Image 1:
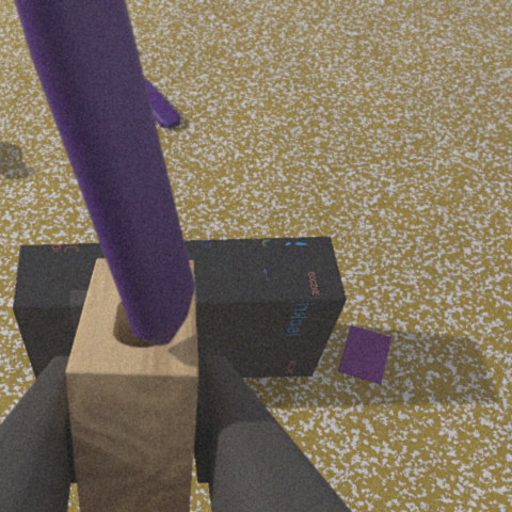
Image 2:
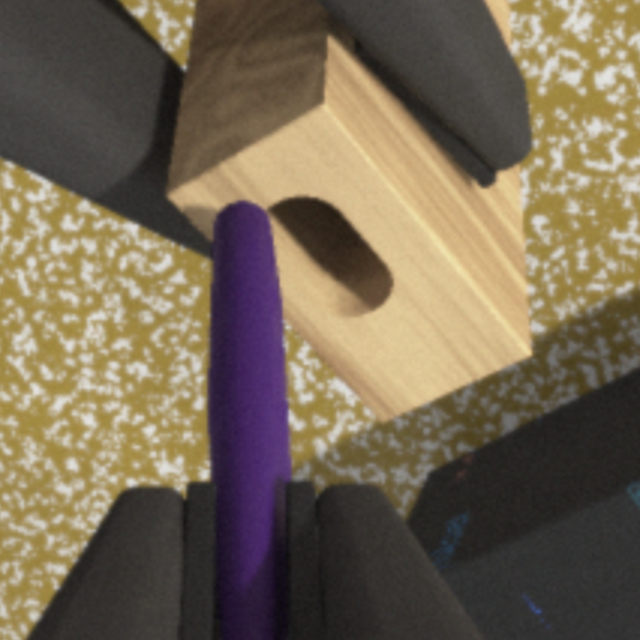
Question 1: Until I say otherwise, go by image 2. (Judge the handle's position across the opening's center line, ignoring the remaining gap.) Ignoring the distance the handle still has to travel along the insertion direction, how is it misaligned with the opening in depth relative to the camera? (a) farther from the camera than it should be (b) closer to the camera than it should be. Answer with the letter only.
b

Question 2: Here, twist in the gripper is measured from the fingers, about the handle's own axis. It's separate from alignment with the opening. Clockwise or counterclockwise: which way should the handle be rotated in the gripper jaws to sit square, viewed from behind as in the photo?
Clockwise

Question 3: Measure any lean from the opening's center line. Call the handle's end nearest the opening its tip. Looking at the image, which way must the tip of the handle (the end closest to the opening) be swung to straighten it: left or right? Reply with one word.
right

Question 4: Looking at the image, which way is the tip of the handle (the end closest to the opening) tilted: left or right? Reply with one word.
left

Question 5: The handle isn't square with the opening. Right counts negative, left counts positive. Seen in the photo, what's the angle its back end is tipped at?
-3°

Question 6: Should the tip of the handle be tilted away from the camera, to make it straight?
No

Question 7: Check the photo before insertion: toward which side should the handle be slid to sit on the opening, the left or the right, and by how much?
The right, 7.8 mm

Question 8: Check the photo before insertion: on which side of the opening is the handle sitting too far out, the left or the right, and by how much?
The left, 7.8 mm

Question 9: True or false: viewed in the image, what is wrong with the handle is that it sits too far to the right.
False

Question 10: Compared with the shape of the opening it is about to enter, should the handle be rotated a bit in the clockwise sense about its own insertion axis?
No

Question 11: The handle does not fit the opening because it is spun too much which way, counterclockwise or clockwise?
clockwise
